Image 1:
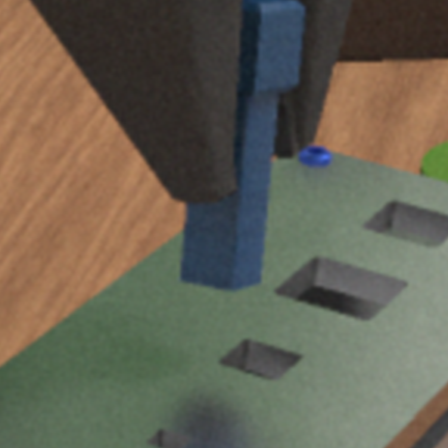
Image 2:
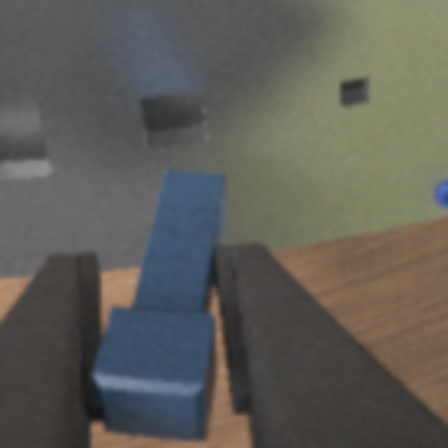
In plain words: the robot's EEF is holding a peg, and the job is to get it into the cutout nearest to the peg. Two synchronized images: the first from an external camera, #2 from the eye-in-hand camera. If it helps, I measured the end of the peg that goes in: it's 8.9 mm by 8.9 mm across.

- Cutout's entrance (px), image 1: (260,359)
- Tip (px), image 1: (220,281)
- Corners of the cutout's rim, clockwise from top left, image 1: (215,363), (245,337), (304,355), (276,381)
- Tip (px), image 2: (195,193)
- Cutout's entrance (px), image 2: (173,120)
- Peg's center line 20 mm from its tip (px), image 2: (176,290)
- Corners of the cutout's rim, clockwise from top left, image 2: (137,98), (200,90), (207,141), (146,149)
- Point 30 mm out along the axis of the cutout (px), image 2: (186,236)
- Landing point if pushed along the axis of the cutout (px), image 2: (190,153)
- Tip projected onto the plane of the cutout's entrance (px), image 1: (213,351)

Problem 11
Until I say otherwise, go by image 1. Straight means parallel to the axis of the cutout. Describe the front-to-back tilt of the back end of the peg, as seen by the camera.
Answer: Leaning away from the camera

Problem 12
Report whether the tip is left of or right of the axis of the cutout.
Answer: Left

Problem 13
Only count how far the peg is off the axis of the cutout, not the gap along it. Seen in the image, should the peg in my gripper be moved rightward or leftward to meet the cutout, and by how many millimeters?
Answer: Rightward, 7 mm

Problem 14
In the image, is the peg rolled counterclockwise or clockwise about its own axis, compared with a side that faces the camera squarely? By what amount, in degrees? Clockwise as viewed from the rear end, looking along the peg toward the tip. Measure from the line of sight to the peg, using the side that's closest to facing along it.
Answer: 29.2 degrees clockwise

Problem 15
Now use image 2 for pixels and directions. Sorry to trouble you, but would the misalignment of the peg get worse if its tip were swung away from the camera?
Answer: No
